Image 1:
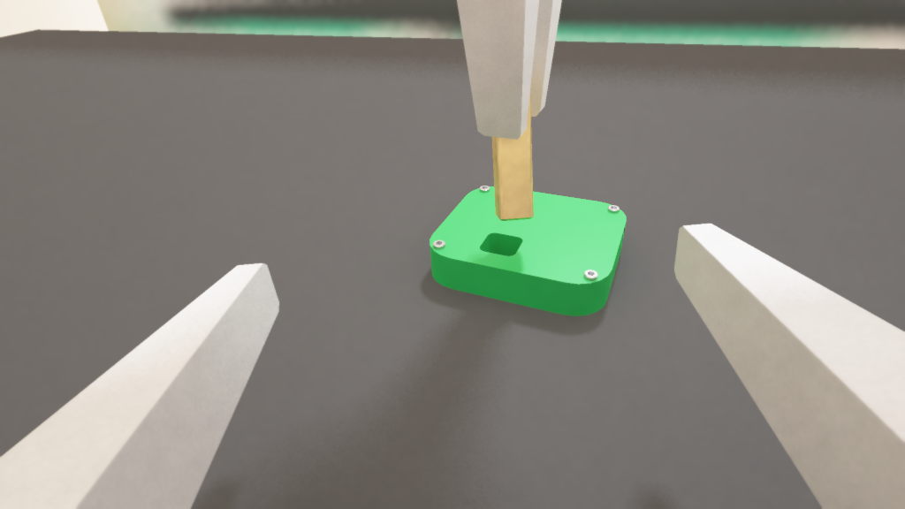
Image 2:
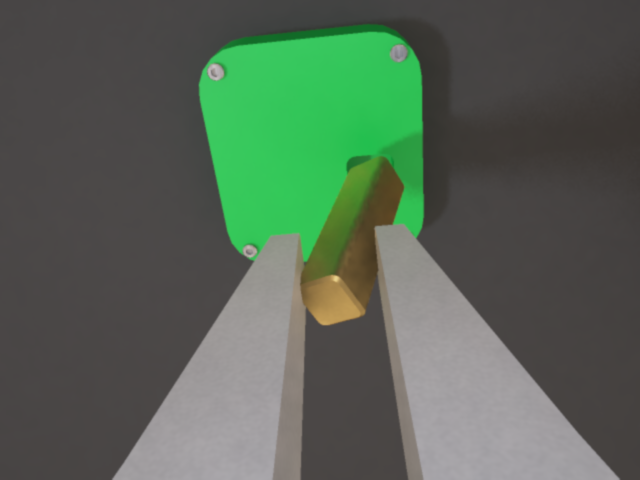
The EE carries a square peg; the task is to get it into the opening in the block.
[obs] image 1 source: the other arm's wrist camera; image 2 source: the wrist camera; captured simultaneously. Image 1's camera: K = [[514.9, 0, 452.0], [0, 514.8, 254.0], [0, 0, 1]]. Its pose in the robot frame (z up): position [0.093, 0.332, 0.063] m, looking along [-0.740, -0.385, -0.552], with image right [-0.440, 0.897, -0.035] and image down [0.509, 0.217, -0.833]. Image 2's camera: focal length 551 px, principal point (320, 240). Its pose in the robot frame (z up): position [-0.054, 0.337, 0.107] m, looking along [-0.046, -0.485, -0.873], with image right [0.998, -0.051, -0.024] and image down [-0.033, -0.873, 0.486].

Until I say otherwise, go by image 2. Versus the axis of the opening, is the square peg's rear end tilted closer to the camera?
No

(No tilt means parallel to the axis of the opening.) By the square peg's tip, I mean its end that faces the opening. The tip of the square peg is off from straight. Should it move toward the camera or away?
away

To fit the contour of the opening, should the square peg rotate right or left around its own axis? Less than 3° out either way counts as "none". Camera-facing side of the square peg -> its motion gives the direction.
Right

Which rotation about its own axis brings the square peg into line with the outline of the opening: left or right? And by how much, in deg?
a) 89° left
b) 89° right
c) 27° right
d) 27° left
c

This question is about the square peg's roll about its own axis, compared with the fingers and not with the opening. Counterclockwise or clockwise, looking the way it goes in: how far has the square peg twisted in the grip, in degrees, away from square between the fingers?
counterclockwise, 29 degrees

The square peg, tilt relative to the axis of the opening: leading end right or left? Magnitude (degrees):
Right, 17°

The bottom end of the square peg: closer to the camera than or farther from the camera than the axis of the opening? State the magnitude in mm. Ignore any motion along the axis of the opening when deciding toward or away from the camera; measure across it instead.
Closer, 4 mm
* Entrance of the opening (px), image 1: (501, 244)
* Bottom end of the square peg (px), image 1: (514, 217)
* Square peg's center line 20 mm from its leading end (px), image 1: (511, 154)
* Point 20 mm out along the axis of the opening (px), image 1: (502, 191)
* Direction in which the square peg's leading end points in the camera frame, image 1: [0.07, 0.96, 0.26]
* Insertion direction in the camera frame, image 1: [0.04, 0.83, 0.55]
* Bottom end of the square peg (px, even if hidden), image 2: (377, 178)
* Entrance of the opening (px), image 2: (370, 177)
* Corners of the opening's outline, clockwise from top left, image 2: (345, 157), (393, 152), (395, 196), (349, 200)
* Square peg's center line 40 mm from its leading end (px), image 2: (334, 288)
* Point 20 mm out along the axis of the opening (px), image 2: (375, 209)
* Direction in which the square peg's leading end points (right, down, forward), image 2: [0.29, -0.62, 0.73]
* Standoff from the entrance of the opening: 12 mm
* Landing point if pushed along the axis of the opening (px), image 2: (374, 161)
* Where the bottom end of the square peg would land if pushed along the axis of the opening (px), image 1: (513, 248)

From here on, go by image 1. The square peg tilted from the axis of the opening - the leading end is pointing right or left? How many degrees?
Right, 4°

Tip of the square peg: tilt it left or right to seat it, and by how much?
Left by 4°
